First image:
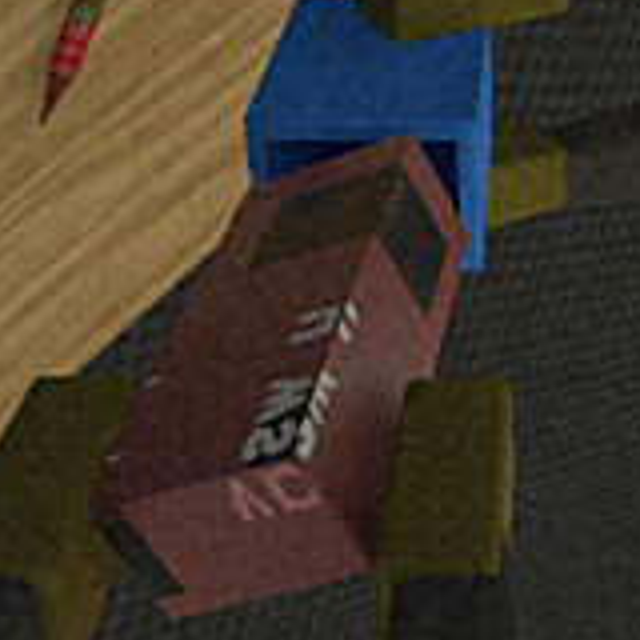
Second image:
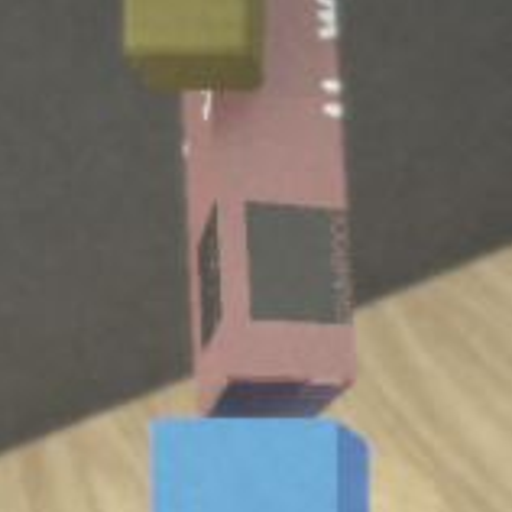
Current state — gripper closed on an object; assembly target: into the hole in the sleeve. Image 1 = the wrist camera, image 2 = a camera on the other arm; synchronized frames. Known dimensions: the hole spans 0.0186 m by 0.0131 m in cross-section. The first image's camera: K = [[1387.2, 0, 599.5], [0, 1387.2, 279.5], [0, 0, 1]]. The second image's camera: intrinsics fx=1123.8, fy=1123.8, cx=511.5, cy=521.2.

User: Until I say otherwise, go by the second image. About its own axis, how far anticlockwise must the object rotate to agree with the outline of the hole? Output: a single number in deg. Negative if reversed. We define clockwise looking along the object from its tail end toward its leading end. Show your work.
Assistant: Across its leading end, its midline runs from (214, 403) to (329, 405)
Matched to the hole, that would run from (216, 409) to (330, 400)
So it's rolled about 24° anticlockwise
Answer: -24
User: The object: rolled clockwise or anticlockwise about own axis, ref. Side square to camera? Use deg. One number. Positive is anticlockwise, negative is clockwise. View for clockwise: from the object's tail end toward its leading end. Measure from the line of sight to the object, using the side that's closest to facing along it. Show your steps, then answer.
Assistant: Across its leading end, its midline runs from (214, 403) to (329, 405)
Square to the camera, that would run from (214, 406) to (331, 402)
So it's rolled about 12° anticlockwise
Answer: 12
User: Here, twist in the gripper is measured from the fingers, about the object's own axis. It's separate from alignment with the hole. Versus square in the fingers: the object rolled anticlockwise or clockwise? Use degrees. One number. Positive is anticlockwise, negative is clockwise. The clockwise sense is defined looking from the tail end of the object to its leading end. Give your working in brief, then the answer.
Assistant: Across its leading end, its midline runs from (214, 403) to (329, 405)
Square in the fingers, that would run from (216, 408) to (330, 400)
So it's rolled about 23° anticlockwise
Answer: 23
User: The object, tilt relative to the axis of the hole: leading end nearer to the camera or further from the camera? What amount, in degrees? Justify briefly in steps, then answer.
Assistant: Leading end at (273, 404)
30 mm back along its center line: (258, 123)
If it were straight, that would be at (274, 109)
The difference has a component of 13.1 px further from the camera
At about 3.59 px/mm, that's 13.1 / 3.59 = 3.6 mm
Its tail end leans asin(3.6 / 30) = 7° that way, so its leading end points nearer to the camera
Answer: 7° nearer
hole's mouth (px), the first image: (365, 199)
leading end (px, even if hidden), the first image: (360, 209)
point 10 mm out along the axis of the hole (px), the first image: (353, 249)
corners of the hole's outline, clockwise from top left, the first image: (264, 139), (457, 139), (461, 256), (278, 256)
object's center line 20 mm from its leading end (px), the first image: (310, 334)
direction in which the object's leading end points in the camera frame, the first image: [0.08, -0.58, 0.81]
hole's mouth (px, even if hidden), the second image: (270, 429)
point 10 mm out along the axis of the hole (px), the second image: (271, 330)
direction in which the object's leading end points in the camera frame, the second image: [0.08, 0.99, -0.12]
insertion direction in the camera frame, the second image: [0.00, 1.00, -0.02]
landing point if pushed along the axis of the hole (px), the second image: (273, 429)
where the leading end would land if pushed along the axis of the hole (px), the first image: (363, 197)
